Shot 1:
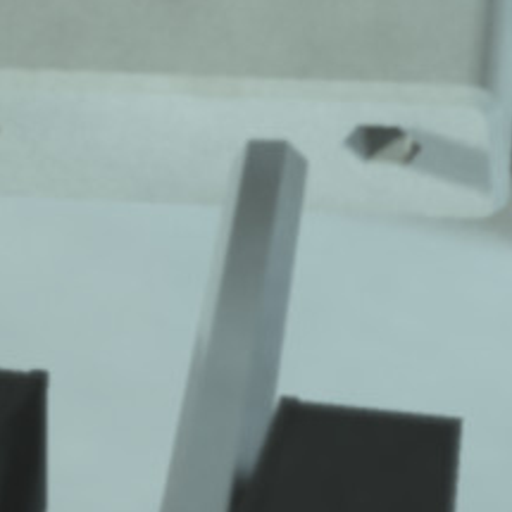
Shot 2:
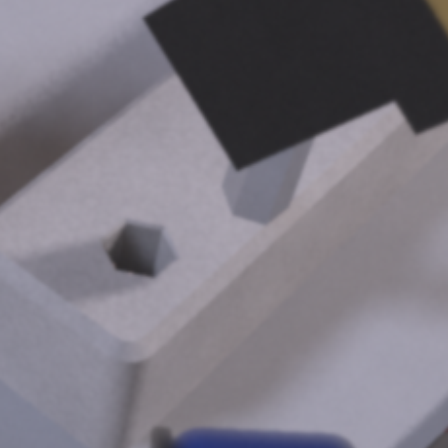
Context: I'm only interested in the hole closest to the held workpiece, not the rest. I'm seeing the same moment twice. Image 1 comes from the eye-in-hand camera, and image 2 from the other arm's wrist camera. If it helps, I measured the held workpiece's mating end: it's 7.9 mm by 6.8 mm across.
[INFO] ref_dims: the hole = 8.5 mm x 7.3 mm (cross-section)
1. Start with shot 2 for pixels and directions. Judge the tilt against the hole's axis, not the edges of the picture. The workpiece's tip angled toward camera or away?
away
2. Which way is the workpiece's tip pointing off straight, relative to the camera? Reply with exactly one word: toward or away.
away
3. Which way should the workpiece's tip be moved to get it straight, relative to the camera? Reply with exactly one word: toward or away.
toward
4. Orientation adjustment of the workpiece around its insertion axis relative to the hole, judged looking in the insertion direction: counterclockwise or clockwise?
counterclockwise
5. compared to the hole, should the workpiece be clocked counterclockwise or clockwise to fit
counterclockwise
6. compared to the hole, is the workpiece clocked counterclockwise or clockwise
clockwise
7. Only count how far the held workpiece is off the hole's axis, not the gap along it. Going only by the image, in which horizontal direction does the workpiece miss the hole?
Rightward
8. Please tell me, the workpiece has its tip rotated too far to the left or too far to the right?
Too far to the left.
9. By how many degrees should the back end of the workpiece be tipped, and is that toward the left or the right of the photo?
3°, toward the left.
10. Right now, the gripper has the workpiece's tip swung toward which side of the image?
Left
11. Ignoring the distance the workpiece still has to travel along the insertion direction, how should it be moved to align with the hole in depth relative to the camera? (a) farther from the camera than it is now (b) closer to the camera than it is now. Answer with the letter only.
b
